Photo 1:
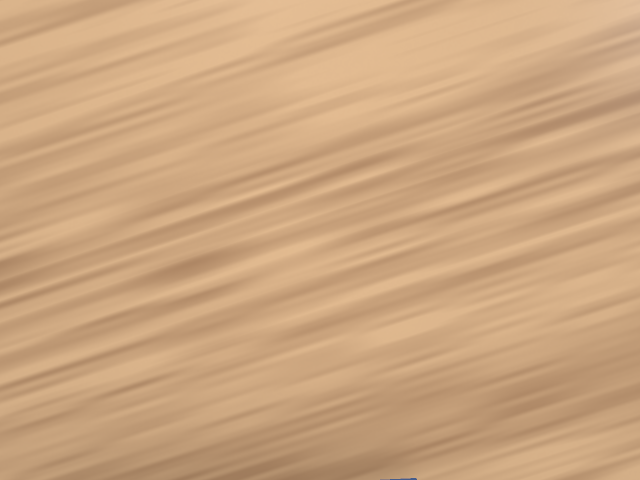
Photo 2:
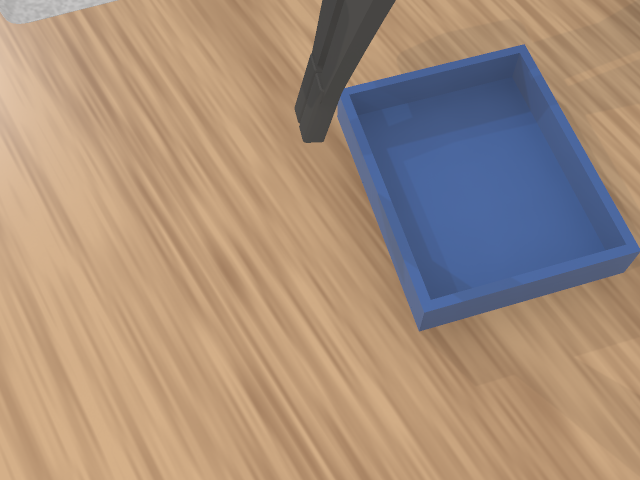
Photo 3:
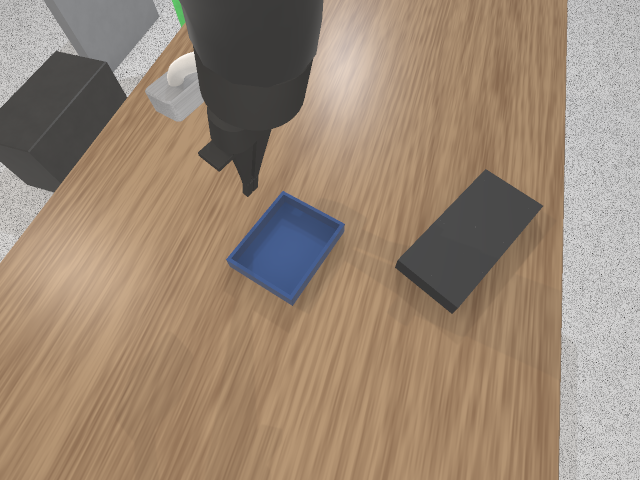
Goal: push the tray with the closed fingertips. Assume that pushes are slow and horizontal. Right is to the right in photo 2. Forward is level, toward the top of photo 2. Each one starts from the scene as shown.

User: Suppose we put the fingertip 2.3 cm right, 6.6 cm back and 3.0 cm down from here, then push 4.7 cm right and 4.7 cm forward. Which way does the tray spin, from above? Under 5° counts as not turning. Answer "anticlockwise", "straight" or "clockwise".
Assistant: anticlockwise

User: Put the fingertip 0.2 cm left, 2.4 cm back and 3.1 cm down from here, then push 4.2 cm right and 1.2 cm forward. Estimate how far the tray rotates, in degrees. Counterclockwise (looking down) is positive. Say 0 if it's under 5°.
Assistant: 0

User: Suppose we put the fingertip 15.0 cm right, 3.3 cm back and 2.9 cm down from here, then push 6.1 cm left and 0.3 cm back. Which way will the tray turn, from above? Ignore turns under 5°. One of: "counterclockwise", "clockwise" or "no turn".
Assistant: clockwise
